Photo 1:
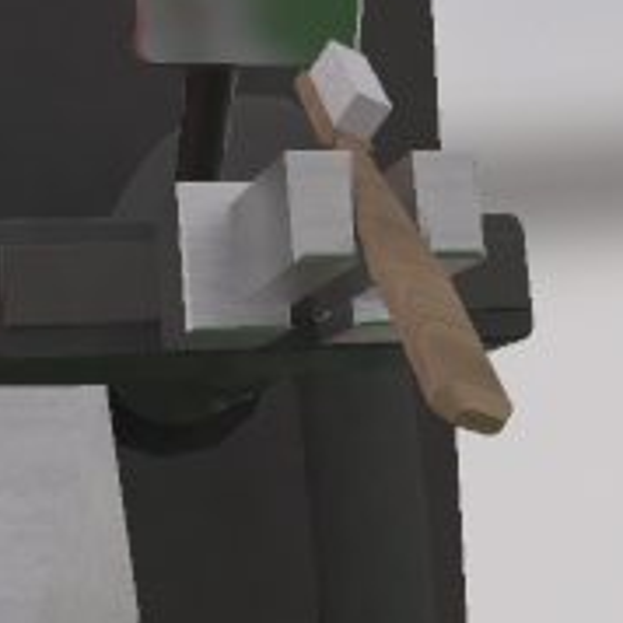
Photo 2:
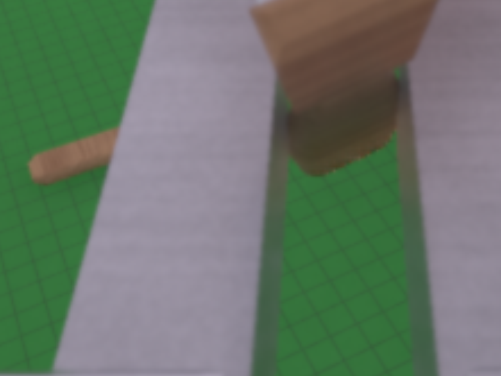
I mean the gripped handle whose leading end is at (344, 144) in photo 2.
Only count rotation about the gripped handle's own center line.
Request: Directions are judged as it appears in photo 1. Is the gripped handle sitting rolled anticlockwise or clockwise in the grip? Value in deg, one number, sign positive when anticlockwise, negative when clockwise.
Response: -24

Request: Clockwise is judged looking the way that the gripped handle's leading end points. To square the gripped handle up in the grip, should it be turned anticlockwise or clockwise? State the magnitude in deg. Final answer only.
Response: clockwise, 24 degrees

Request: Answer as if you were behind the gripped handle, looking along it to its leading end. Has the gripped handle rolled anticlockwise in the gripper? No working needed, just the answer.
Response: yes

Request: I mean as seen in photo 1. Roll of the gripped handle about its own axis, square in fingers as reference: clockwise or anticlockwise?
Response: clockwise

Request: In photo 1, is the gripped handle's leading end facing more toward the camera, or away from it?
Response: toward
